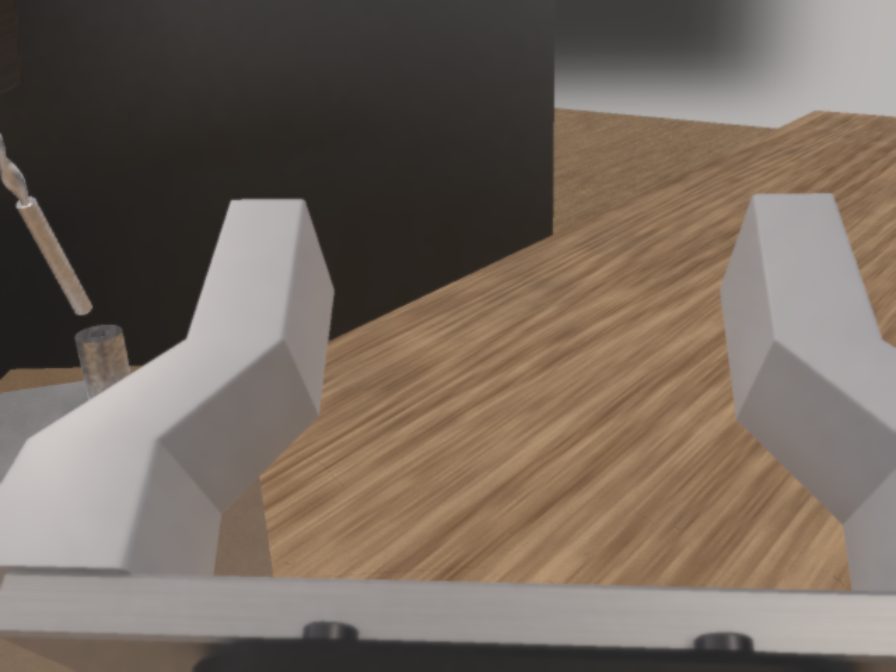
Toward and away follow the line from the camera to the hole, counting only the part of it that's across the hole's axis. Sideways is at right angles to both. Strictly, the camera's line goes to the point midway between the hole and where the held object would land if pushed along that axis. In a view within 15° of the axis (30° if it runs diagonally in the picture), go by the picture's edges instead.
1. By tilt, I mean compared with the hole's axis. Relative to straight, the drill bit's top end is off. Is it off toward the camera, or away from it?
toward
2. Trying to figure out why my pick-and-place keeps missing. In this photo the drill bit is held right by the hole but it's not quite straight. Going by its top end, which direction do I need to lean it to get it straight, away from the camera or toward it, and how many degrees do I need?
Away from the camera, 17°
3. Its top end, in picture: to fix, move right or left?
right
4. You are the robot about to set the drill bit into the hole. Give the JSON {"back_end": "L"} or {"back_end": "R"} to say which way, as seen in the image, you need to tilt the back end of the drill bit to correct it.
{"back_end": "R"}
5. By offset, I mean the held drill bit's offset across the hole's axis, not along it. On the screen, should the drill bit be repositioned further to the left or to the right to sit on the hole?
It should be repositioned further to the right.
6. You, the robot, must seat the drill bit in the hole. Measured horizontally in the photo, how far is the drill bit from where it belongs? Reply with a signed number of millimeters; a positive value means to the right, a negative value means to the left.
-1.7 mm
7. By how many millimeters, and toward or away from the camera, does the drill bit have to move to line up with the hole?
4.2 mm away from the camera.
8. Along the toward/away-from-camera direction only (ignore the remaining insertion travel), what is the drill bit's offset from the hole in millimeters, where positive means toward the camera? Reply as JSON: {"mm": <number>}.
{"mm": 4.2}
